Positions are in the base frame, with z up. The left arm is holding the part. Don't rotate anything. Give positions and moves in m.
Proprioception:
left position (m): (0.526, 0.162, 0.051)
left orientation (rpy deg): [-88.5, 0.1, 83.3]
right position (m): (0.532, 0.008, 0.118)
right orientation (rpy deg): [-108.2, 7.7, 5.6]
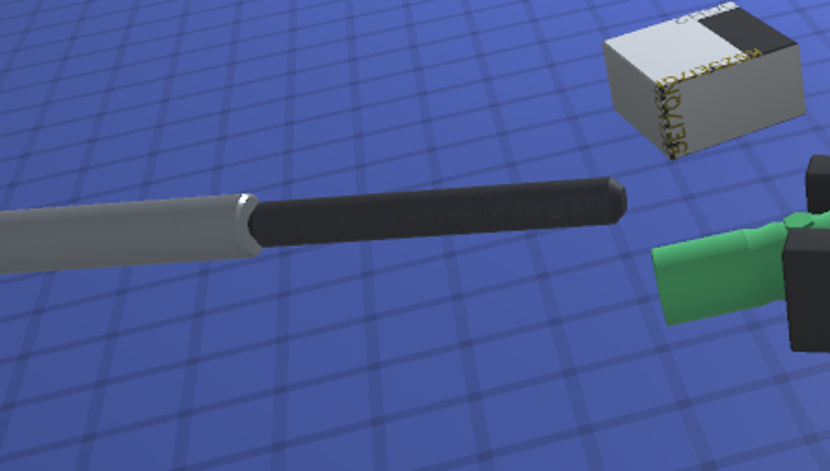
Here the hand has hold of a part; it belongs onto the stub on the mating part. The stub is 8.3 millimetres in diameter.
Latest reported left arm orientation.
[-88.5, 0.1, 83.3]
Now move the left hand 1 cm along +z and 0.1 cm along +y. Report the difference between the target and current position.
(0.000, 0.001, 0.010)
